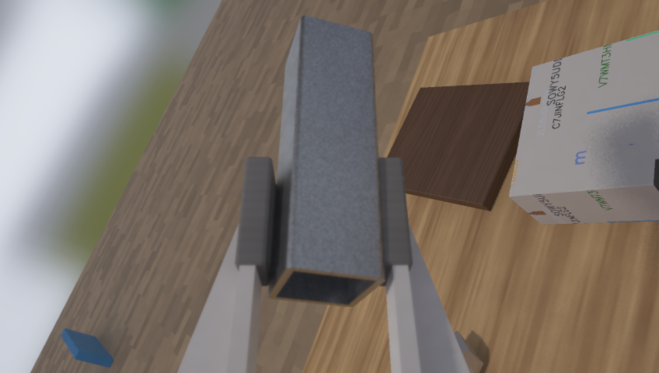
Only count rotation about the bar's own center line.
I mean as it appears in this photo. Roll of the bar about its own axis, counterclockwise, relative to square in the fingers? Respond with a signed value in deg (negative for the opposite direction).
-17
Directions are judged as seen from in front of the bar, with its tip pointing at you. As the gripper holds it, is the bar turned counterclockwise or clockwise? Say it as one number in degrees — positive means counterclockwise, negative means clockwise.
17
